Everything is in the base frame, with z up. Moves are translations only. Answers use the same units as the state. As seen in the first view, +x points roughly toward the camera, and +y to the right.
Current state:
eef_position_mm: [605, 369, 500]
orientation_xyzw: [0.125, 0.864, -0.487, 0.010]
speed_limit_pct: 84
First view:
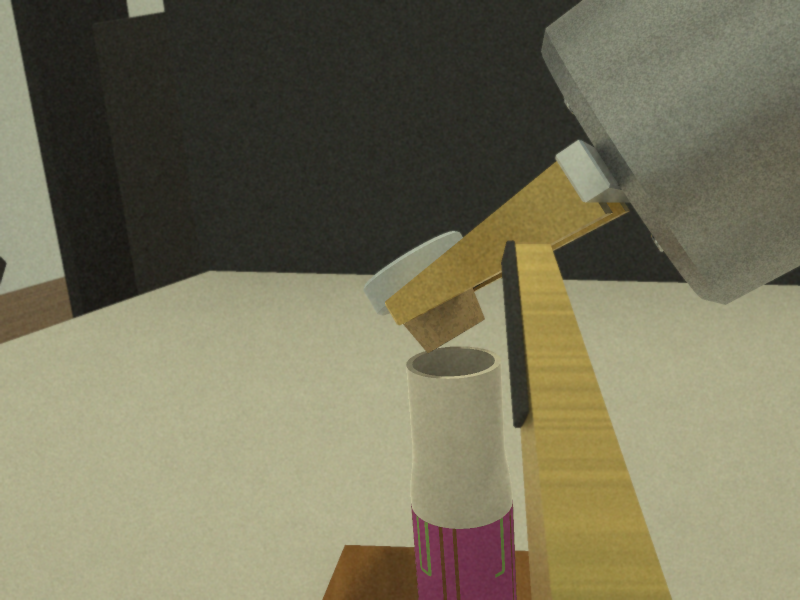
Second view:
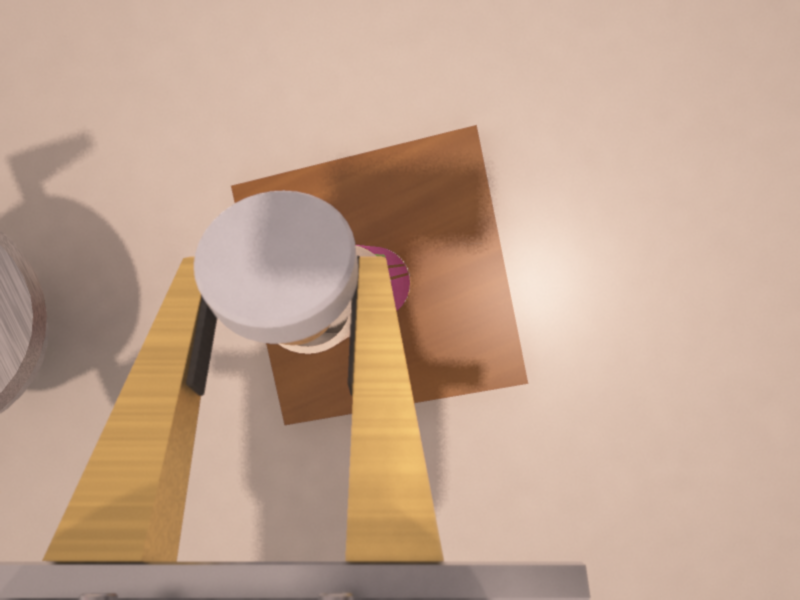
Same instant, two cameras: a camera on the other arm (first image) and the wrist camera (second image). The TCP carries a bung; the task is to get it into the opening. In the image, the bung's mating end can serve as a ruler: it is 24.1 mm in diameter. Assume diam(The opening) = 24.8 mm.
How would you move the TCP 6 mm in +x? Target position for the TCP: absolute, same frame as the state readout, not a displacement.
[611, 369, 500]
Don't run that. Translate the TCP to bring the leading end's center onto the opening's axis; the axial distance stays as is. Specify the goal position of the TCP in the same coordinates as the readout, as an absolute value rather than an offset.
[605, 368, 500]
